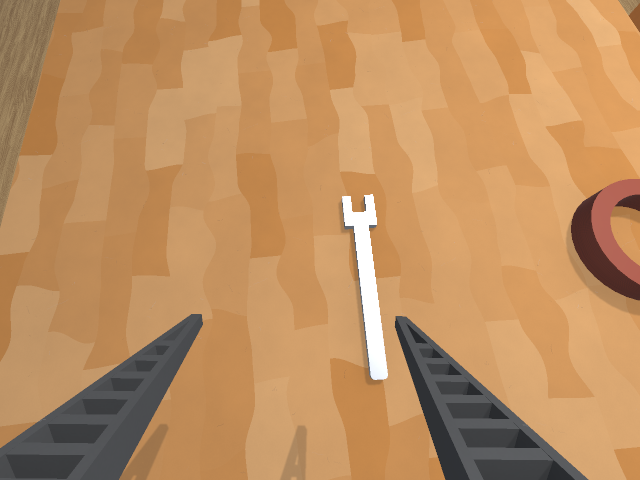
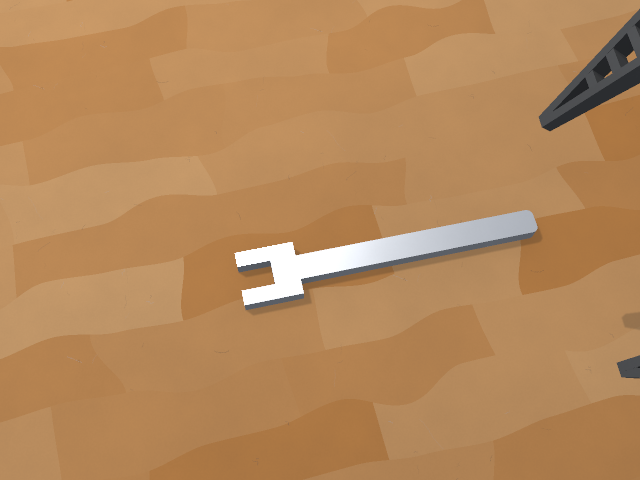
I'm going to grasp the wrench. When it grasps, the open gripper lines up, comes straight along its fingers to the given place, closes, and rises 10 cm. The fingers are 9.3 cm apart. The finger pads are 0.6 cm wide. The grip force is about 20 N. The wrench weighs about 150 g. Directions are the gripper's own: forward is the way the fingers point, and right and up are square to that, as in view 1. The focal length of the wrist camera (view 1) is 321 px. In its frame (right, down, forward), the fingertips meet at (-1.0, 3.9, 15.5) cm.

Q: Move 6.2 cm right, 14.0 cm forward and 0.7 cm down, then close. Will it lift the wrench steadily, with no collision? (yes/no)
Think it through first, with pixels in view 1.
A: Open fingertips: (326, 239) and (429, 240)
Their height above the table: 0.6 cm
Way in: clear.
The fingers overlap it by 0.5 cm from their tips.
Width at the pads: 1.3 cm
Once gripped, the pads press on it head-on.
Weight: about 150 g
Center of mass: (365, 270)
The pads can hold that.
Answer: yes
